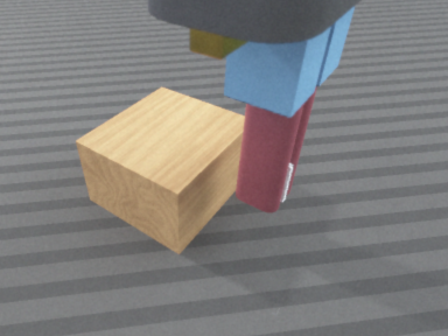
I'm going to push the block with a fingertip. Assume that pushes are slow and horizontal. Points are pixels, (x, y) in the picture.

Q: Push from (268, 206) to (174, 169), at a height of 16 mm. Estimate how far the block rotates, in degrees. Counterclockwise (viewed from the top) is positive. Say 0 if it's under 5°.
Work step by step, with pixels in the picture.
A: In the picture, it goes mostly left.
The center of mass is at (169, 161). Projected to the push's height, it's at (169, 167).
The push's line passes through the center of mass.
Pushing left, through the center of mass, slides it with almost no turn.
Answer: 0
